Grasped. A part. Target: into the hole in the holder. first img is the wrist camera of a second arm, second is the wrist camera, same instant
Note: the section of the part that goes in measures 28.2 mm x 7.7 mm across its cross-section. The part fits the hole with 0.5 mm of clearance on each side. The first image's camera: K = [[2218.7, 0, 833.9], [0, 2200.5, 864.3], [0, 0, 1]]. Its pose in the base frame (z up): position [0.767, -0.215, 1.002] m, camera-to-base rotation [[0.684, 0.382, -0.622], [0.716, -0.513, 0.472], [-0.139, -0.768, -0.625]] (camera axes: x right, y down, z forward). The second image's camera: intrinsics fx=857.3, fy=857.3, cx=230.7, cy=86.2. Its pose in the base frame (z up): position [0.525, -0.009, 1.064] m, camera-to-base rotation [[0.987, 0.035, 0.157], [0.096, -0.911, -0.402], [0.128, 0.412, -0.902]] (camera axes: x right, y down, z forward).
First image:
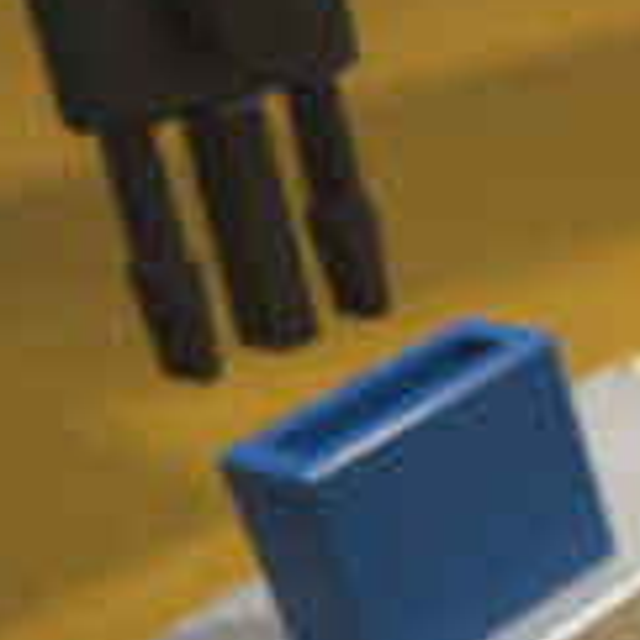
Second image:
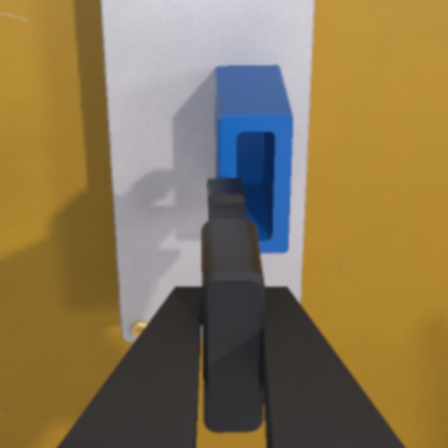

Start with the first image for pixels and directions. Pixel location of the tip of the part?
(281, 345)
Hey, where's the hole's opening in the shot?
(387, 392)
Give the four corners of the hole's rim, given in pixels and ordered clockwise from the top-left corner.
(260, 445), (460, 332), (509, 341), (307, 458)
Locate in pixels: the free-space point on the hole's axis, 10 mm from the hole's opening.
(358, 307)
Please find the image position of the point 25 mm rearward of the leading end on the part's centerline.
(220, 109)
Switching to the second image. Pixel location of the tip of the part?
(224, 230)
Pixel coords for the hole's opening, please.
(255, 187)
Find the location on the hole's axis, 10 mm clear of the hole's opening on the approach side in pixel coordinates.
(258, 211)
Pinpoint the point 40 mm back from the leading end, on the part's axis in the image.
(231, 332)
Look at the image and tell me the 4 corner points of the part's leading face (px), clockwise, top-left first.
(206, 178), (241, 177), (241, 280), (207, 280)
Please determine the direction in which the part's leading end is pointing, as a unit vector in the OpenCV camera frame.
[-0.04, -0.30, 0.95]
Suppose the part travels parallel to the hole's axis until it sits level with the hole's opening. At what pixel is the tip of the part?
(223, 211)
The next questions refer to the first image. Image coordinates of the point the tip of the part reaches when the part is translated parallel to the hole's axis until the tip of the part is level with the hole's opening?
(304, 408)
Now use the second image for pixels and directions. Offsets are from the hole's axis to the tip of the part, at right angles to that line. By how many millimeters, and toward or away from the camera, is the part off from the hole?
5.5 mm away from the camera.
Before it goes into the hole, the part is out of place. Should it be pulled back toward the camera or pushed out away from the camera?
Pulled back
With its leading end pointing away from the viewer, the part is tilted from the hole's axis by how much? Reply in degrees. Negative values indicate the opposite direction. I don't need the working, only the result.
+7
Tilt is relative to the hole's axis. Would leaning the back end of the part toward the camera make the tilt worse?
Yes
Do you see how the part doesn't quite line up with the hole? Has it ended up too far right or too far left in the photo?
It's ended up too far left.
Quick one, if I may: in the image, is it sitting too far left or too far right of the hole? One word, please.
left
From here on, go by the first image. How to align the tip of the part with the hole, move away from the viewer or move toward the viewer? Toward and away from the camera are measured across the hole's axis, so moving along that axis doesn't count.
Toward
